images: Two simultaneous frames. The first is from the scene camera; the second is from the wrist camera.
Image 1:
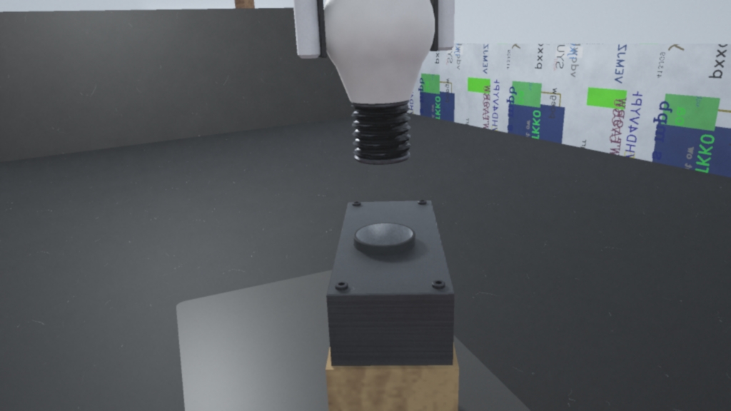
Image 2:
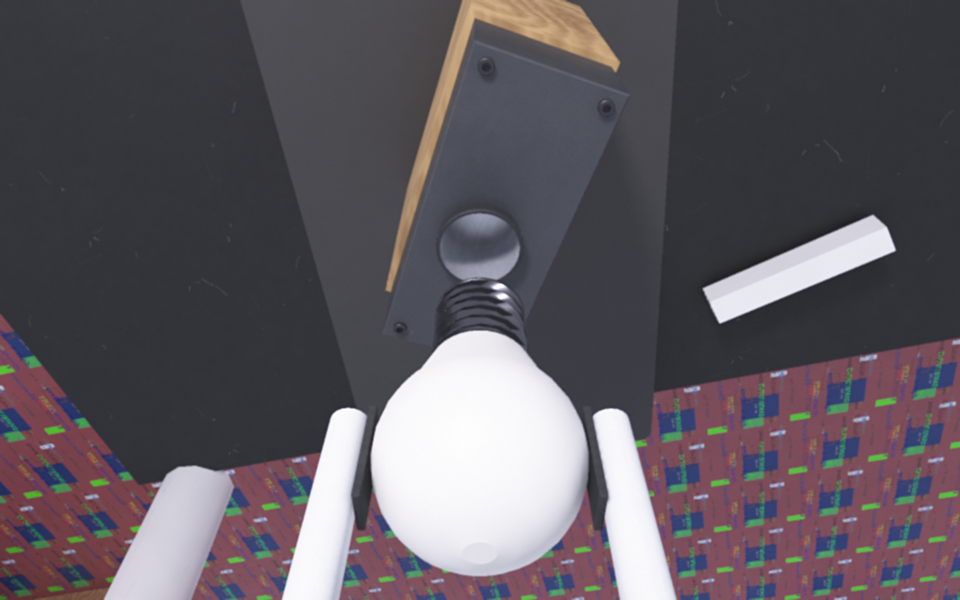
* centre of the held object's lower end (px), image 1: (382, 158)
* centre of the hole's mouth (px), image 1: (384, 233)
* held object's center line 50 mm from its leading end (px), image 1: (378, 40)
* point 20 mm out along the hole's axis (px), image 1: (383, 193)
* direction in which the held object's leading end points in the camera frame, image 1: [0.04, 0.94, 0.32]
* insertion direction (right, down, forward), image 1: [0.04, 0.95, 0.32]
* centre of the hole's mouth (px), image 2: (479, 249)
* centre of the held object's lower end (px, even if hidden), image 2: (480, 312)
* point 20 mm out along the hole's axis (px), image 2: (479, 281)
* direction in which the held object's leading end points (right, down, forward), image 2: [0.00, -0.56, 0.83]
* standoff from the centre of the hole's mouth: 36.6 mm
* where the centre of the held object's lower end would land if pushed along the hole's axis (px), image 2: (479, 249)
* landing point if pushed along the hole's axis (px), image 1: (384, 233)
